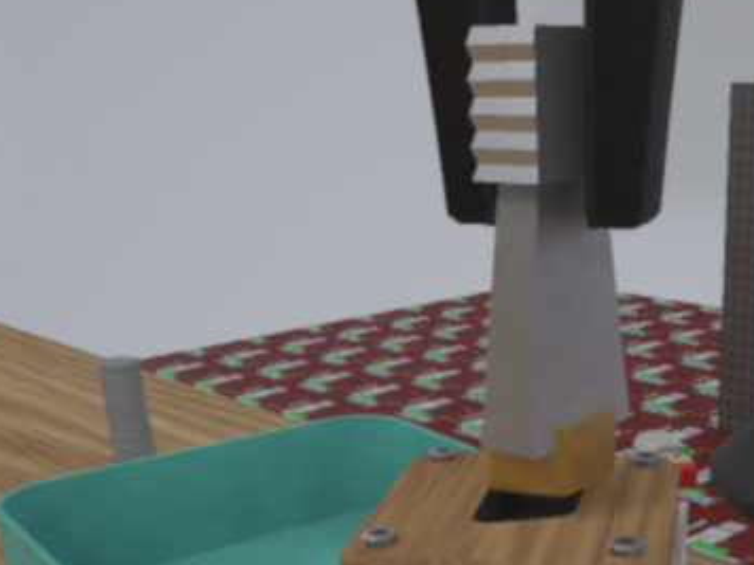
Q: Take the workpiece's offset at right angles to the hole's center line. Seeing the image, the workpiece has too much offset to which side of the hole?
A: The right
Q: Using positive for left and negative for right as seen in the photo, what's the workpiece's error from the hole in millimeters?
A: -4.1 mm
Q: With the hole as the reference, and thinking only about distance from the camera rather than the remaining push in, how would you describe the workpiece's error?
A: Closer to the camera than the target
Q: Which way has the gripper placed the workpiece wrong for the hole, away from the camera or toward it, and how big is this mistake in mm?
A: Toward the camera, 1.8 mm.
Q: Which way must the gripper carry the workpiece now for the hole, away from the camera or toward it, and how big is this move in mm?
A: Away from the camera, 1.8 mm.
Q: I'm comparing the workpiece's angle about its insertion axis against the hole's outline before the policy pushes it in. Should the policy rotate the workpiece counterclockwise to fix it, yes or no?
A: Yes.
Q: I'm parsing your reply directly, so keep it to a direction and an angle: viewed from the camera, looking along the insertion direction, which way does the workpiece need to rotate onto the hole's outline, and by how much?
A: counterclockwise 28°
